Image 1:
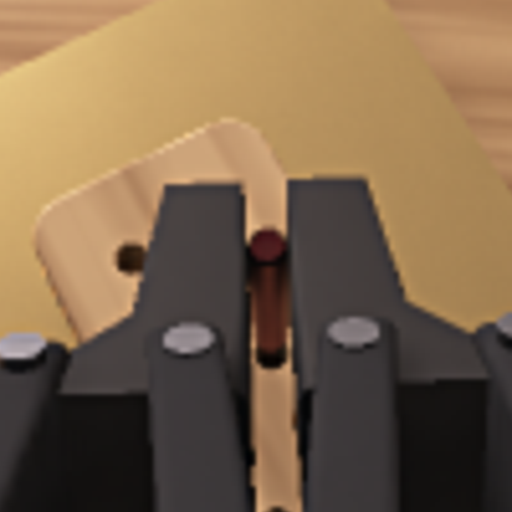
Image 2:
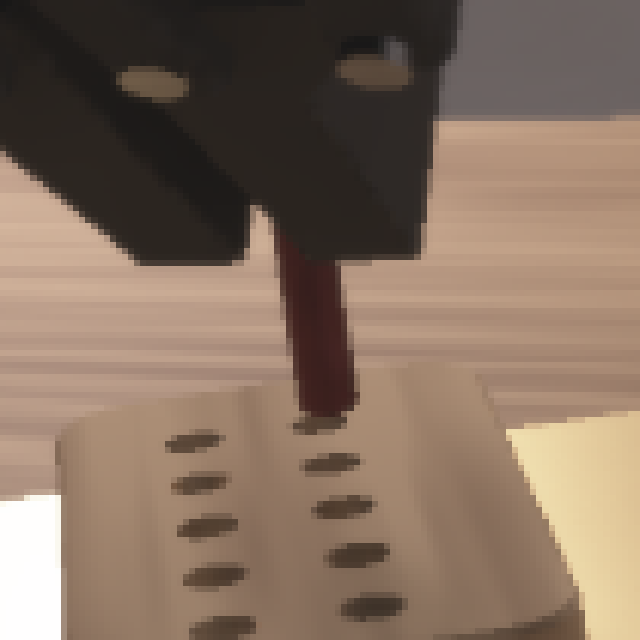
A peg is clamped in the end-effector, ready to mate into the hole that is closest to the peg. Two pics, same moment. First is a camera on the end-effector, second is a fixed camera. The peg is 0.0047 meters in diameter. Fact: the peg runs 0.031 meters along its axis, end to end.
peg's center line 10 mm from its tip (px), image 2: (311, 284)
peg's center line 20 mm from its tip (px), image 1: (268, 280)
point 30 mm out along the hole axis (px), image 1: (268, 273)
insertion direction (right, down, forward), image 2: [0.15, 0.98, 0.14]
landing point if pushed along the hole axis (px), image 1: (271, 353)
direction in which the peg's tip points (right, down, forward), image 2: [0.15, 0.98, 0.14]
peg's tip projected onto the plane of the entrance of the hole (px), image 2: (343, 507)
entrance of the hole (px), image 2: (343, 507)
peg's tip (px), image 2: (329, 410)
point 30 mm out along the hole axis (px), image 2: (288, 131)
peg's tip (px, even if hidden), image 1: (271, 334)
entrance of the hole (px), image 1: (271, 352)
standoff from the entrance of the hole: 7.9 mm
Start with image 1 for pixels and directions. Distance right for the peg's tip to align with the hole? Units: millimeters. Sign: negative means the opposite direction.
0.0
